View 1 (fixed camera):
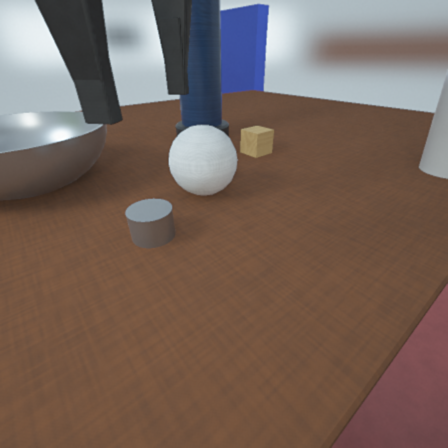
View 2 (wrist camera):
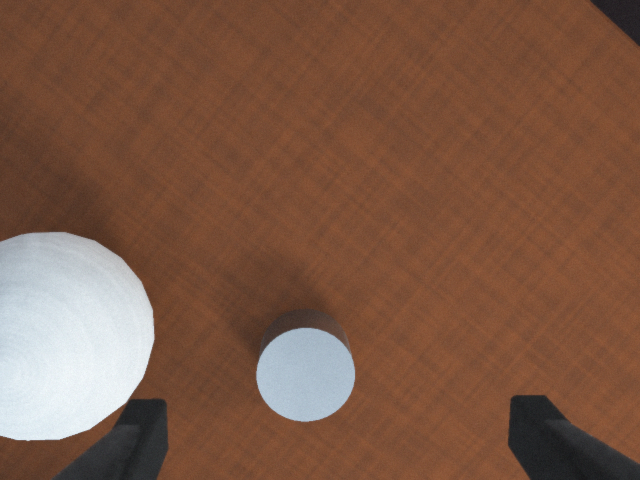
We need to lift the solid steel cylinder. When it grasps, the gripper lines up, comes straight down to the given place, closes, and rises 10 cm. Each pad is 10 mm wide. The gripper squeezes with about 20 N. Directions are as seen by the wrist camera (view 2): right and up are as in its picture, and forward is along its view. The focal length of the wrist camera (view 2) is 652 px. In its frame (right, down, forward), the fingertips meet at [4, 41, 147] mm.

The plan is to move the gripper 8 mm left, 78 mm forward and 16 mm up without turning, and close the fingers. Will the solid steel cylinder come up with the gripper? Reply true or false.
false

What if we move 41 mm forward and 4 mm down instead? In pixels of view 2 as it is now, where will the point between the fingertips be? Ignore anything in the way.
[335, 398]

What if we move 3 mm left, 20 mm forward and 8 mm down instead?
[326, 430]
